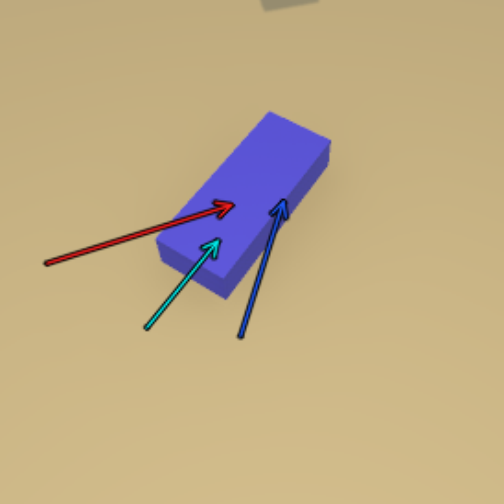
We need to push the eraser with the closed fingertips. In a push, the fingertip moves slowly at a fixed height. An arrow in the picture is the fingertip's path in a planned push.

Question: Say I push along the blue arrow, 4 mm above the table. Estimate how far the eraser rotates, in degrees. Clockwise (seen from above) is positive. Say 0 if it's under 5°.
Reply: 0
